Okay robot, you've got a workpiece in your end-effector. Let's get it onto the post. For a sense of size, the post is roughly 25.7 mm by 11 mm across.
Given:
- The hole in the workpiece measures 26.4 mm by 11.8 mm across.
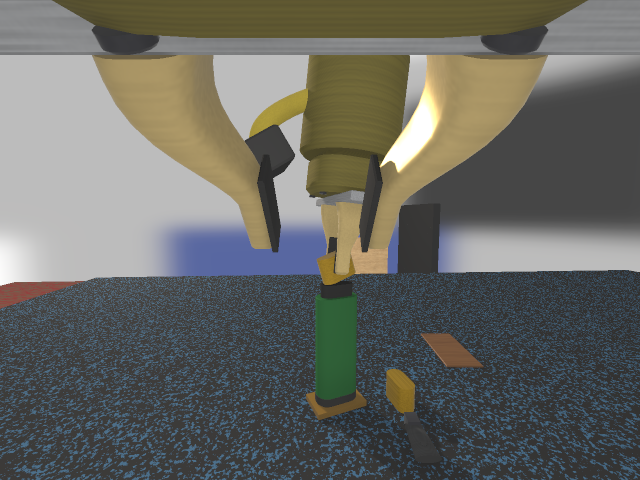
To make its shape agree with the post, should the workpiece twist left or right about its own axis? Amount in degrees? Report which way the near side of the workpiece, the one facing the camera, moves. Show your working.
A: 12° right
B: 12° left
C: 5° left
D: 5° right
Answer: Across its bottom, its midline runs from (325, 285) to (353, 271)
Matched to the post, that would run from (323, 284) to (355, 271)
So it's rolled about 12° right
=> B

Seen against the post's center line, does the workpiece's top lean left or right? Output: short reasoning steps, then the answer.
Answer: Bottom at (339, 277)
10 mm back along its center line: (336, 265)
If it were straight, that would be at (340, 265)
The difference has a component of 3.5 px left
At about 1.3 px/mm, that's 3.5 / 1.3 = 2.7 mm
Its top leans asin(2.7 / 10) = 16° that way, so its bottom points right
=> left

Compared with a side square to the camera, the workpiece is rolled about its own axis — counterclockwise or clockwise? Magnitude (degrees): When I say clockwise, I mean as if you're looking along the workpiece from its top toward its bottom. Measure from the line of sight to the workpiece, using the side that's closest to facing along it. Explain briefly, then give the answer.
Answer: Across its bottom, its midline runs from (325, 285) to (353, 271)
Square to the camera, that would run from (322, 282) to (357, 272)
So it's rolled about 35° counterclockwise
=> counterclockwise, 35°

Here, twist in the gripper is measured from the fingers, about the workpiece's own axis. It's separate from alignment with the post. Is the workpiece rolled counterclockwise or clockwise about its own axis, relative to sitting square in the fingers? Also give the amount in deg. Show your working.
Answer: Across its bottom, its midline runs from (325, 285) to (353, 271)
Square in the fingers, that would run from (322, 283) to (356, 272)
So it's rolled about 21° counterclockwise
=> counterclockwise, 21°

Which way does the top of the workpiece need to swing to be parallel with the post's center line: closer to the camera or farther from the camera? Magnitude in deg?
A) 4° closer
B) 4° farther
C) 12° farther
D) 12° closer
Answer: B

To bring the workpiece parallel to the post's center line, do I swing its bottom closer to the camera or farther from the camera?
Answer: closer
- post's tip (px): (336, 283)
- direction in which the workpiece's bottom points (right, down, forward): [0.27, 0.95, 0.14]
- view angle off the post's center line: 76°
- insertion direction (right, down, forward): [0.00, 1.00, 0.10]
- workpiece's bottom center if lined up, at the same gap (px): (336, 278)
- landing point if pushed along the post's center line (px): (339, 282)
